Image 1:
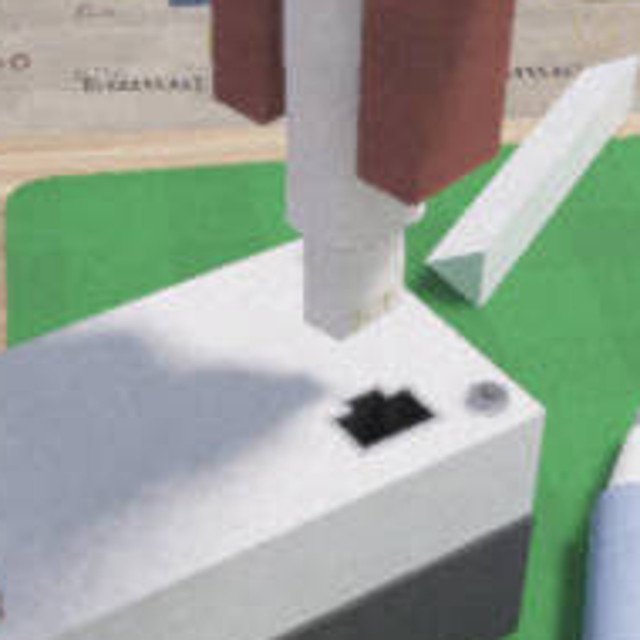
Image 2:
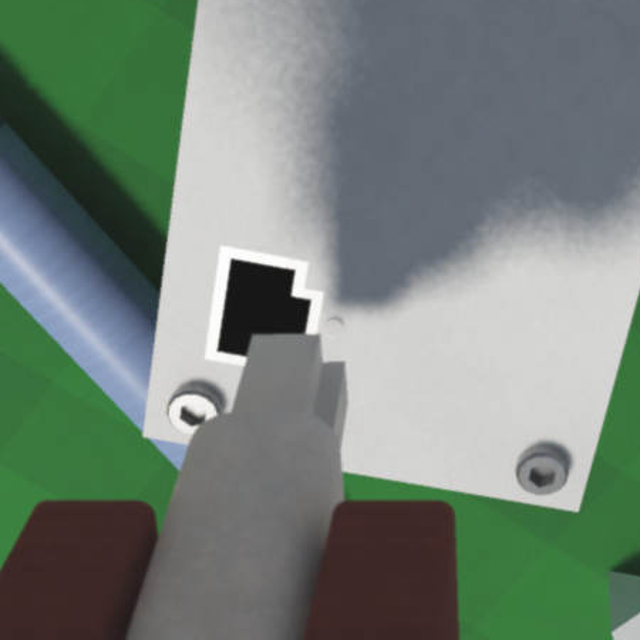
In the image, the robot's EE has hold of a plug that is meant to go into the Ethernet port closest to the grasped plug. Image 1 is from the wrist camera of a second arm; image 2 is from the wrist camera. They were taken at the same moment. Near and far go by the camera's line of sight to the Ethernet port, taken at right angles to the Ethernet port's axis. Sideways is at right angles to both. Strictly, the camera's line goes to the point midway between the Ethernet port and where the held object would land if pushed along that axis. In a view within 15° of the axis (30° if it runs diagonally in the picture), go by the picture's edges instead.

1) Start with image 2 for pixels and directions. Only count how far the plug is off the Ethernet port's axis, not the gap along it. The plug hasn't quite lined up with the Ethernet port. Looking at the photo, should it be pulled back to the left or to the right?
It should be pulled back to the left.
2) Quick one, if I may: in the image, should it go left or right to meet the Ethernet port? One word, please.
left
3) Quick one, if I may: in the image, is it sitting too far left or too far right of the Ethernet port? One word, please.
right
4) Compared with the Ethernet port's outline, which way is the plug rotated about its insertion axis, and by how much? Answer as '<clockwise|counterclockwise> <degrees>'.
counterclockwise 12.4
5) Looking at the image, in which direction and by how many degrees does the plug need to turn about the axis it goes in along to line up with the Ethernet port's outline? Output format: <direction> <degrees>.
clockwise 12.4
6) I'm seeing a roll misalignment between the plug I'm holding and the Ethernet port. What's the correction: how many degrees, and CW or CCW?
12.4° CW
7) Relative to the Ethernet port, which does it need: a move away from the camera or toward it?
away
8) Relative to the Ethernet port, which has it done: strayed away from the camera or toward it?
toward
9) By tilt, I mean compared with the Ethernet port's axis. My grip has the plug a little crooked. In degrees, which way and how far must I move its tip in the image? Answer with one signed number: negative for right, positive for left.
-2.5°
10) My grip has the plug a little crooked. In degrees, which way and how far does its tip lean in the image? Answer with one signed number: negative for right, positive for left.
2.5°
